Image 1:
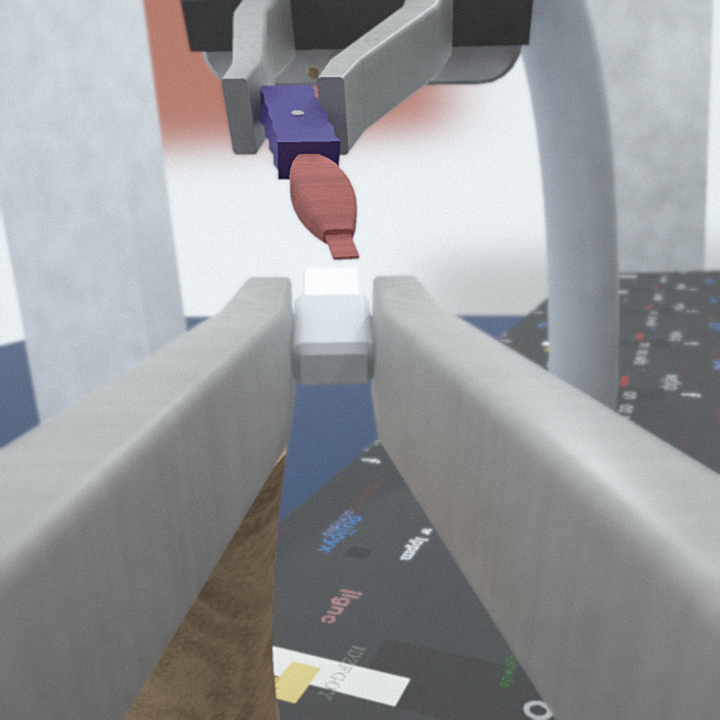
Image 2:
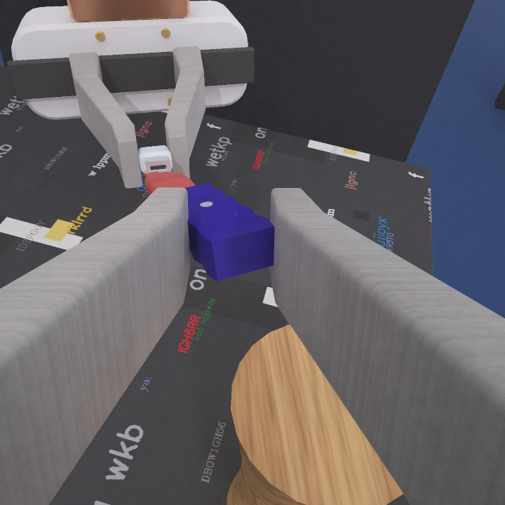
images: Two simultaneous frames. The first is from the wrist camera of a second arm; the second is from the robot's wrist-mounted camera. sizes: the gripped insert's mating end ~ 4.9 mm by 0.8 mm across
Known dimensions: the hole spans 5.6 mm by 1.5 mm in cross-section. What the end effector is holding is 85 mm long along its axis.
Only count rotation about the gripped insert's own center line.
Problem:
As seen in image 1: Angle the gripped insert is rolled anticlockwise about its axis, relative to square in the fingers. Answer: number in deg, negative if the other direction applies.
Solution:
-7
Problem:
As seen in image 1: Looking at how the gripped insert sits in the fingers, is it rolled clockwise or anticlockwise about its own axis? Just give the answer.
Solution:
clockwise
